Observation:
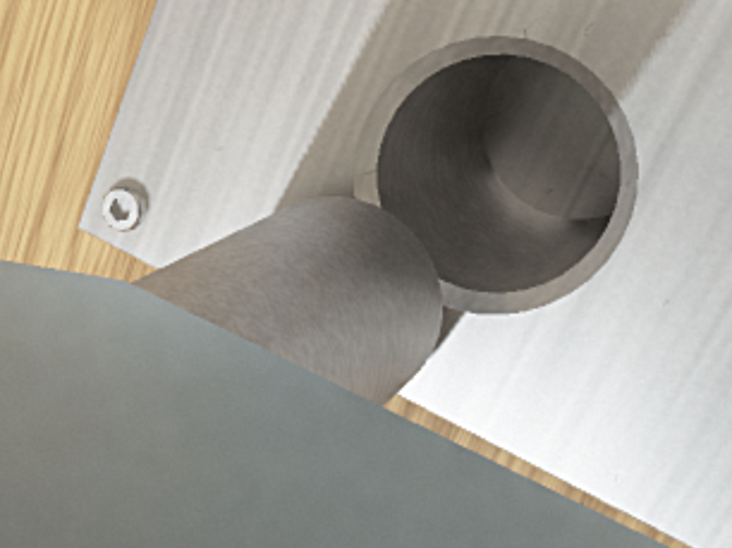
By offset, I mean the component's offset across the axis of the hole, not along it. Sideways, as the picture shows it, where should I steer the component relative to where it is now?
Further right
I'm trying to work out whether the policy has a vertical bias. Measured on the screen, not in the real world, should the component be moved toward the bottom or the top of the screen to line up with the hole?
Top
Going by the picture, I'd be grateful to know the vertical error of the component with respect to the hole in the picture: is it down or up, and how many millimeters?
Down, 15 mm
